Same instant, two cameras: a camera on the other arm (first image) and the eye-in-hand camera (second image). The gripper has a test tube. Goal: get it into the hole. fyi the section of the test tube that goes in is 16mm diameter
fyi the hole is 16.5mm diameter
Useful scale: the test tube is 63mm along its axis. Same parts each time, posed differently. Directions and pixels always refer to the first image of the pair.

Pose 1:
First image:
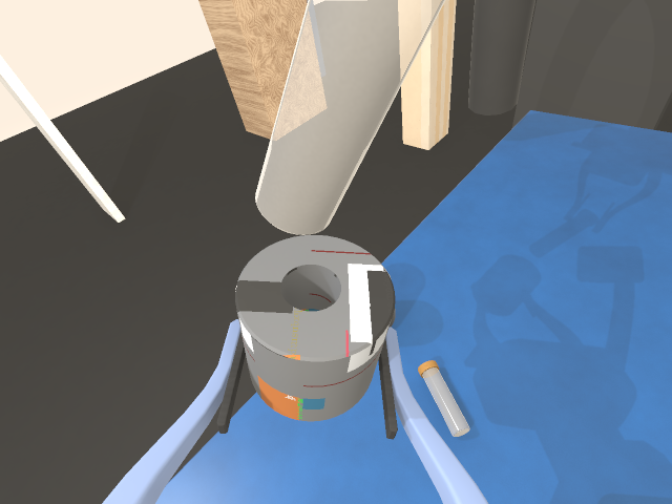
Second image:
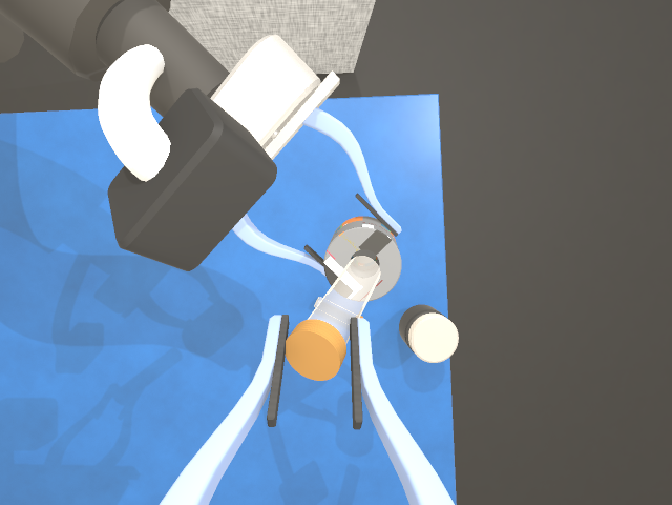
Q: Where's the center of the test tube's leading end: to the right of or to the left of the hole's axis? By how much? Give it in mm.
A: Left, 4.5 mm
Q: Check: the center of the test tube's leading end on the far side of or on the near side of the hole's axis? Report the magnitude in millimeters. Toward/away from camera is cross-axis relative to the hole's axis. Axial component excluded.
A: Near side, 3.8 mm
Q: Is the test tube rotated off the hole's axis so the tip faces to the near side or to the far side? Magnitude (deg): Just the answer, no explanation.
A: Far side, 5°
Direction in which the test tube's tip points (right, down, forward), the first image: [-0.36, 0.60, 0.71]

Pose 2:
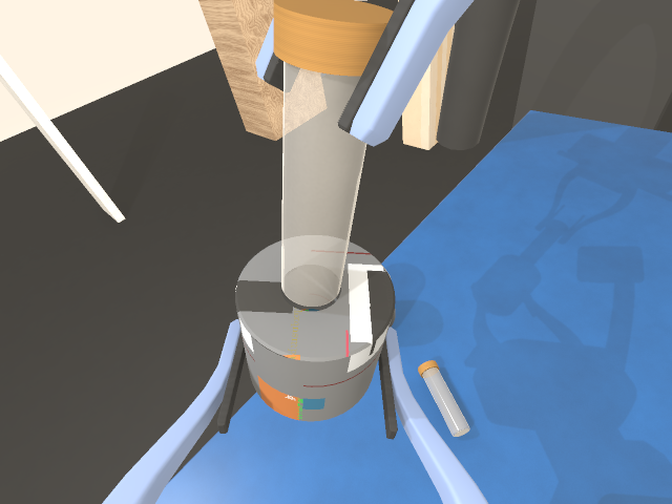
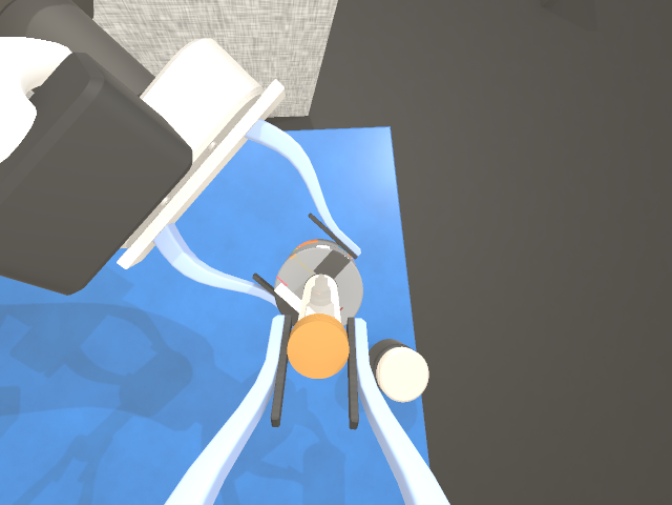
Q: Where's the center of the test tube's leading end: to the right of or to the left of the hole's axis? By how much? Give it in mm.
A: Left, 0.1 mm
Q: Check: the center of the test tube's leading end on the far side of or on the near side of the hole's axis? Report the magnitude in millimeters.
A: Near side, 0.1 mm
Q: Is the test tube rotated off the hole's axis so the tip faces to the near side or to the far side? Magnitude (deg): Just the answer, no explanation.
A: Near side, 2°
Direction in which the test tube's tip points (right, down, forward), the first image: [-0.11, 0.73, 0.68]

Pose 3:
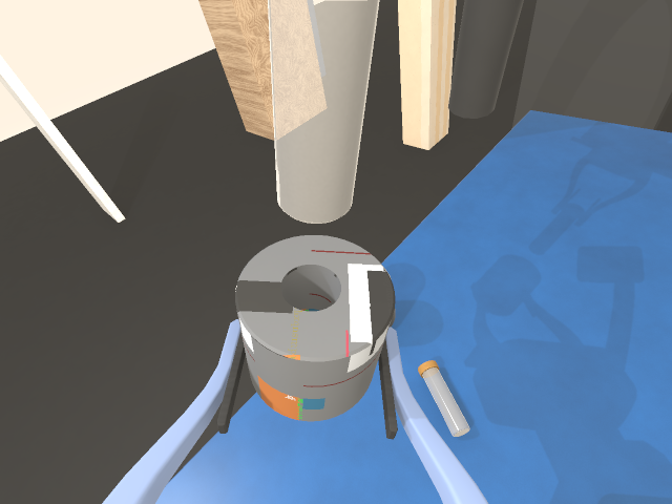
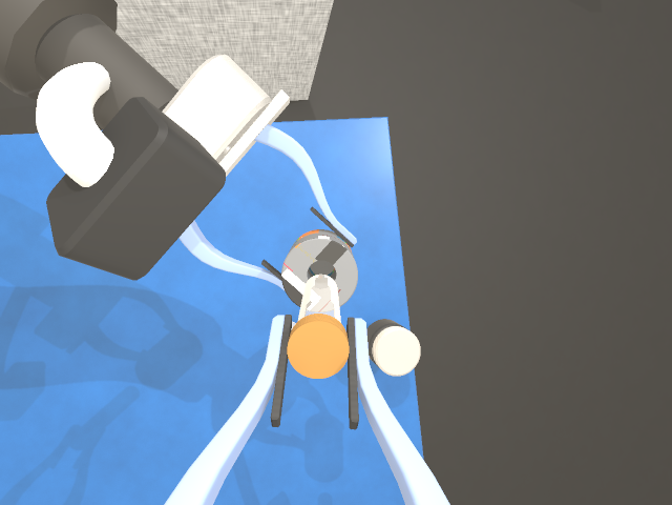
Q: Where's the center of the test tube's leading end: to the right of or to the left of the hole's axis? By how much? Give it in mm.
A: 0.0 mm
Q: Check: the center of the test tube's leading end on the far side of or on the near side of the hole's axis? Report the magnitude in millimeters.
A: 0.0 mm
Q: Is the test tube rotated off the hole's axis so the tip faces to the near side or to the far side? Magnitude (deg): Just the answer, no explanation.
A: 0°
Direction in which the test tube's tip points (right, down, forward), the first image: [-0.08, 0.70, 0.71]

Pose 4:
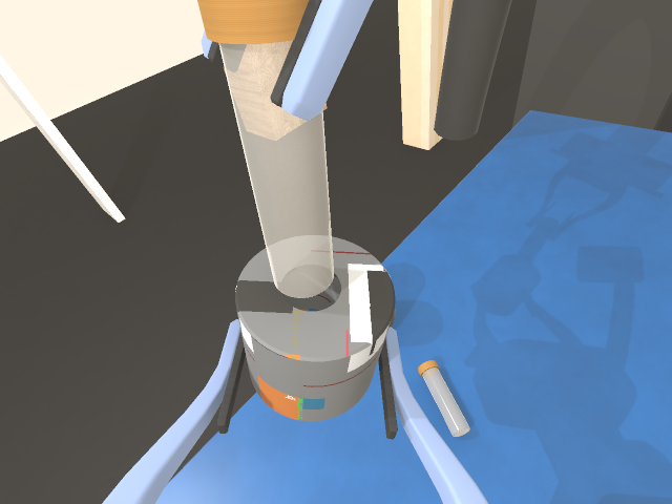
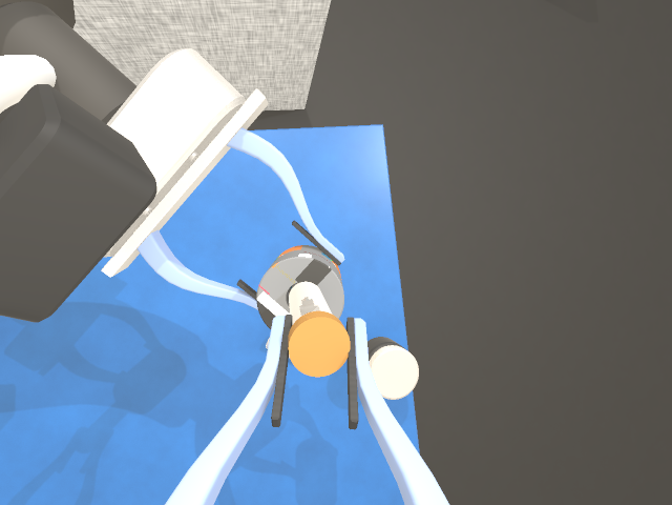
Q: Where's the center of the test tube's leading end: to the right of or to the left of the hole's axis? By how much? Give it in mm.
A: Left, 1.9 mm
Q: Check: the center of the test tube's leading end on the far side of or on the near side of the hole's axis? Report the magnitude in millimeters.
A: Far side, 0.2 mm
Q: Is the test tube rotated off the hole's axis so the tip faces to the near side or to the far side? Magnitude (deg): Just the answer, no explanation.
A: Near side, 4°
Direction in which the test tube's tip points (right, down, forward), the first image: [0.04, 0.75, 0.66]

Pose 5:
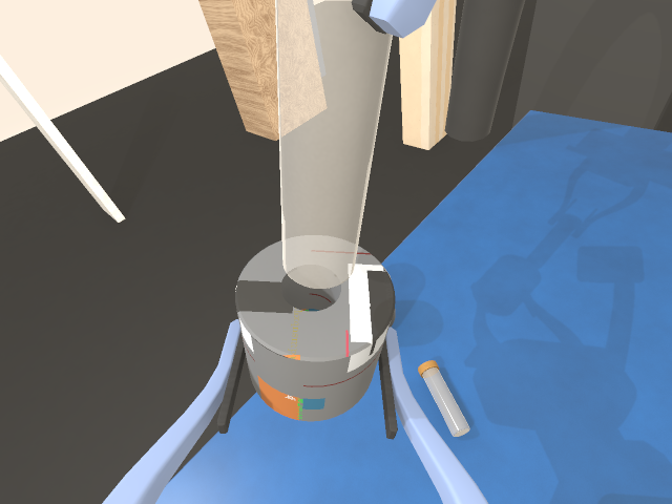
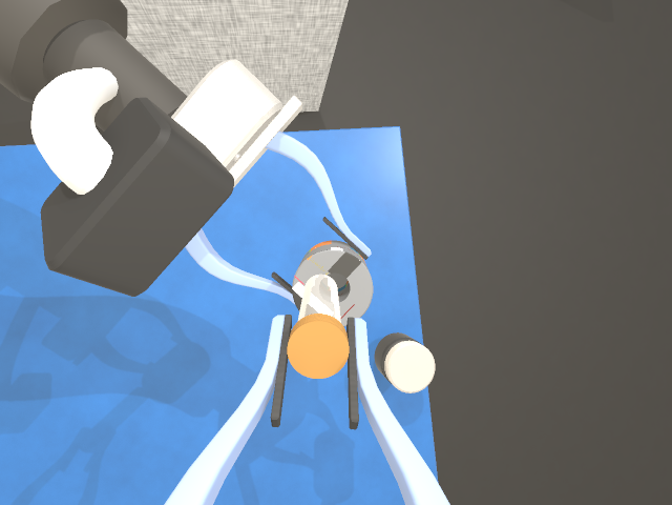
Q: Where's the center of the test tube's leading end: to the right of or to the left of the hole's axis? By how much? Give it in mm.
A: Right, 1.6 mm
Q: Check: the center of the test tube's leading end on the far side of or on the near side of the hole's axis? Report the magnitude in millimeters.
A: Near side, 7.5 mm
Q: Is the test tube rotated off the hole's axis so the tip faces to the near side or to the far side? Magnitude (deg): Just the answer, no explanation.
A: Near side, 2°
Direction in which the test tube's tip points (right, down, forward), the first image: [-0.08, 0.73, 0.68]
